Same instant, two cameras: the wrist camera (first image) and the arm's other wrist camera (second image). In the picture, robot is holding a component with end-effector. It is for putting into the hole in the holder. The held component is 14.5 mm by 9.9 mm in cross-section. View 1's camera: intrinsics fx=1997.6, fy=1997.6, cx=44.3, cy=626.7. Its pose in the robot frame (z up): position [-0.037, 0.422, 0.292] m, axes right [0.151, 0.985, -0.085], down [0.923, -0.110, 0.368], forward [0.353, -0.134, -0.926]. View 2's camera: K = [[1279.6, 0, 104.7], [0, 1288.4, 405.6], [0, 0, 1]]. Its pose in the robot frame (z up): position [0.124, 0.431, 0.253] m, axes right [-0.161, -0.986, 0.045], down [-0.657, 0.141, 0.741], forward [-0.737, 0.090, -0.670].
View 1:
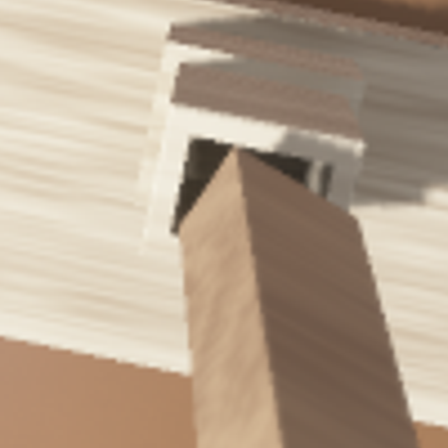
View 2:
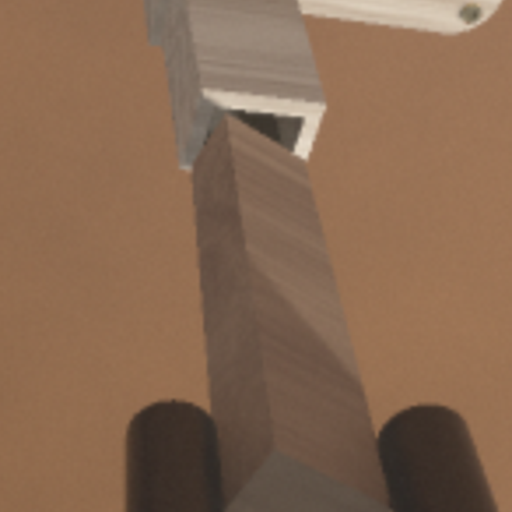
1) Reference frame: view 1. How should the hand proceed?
Tilt the component's tail end 4 deg to the left and 13 deg toward the top of the picture, pivoting on its tip. Roll it 21 deg anticlockwise, as seen from its tail end. Move the component 1.6 mm to the left and 1.0 mm toward the top of the picture. Then slide it straight in.

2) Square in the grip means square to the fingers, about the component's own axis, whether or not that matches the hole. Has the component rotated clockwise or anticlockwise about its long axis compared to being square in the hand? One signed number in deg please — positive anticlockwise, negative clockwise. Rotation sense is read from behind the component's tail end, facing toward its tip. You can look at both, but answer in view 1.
-30
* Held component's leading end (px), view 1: x=268, y=223
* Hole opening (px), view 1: x=251, y=200
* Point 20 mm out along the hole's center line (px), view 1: x=253, y=236
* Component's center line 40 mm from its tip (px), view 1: x=303, y=420
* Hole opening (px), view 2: x=251, y=138
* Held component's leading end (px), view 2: x=247, y=162
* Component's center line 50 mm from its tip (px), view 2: x=276, y=332
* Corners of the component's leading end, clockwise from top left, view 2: x=226, y=113, x=304, y=159, x=267, y=209, x=190, y=165
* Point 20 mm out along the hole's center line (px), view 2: x=268, y=220
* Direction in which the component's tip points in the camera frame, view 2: [0.02, -0.57, 0.82]
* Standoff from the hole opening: 7.3 mm
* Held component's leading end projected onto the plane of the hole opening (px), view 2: x=241, y=134
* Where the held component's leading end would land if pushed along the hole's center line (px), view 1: x=267, y=210

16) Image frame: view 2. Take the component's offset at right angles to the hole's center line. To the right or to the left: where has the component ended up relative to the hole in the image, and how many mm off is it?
To the left, 1.4 mm

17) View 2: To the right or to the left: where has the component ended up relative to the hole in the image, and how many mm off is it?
To the left, 1.4 mm

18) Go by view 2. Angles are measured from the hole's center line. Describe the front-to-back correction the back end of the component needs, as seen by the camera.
Leaning away from the camera
